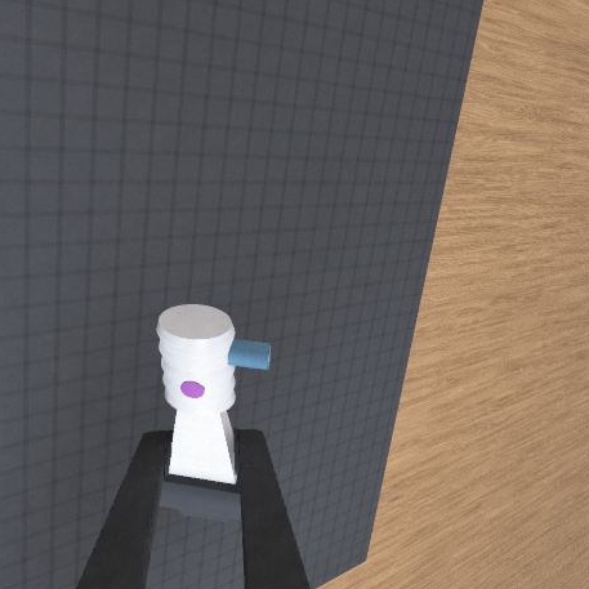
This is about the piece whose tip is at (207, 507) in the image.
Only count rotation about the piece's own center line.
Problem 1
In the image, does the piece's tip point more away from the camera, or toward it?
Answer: Away

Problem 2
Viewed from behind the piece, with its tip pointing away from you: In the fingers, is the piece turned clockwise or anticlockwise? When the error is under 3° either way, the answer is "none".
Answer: Clockwise

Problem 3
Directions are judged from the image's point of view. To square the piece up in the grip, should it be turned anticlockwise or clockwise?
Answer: Anticlockwise
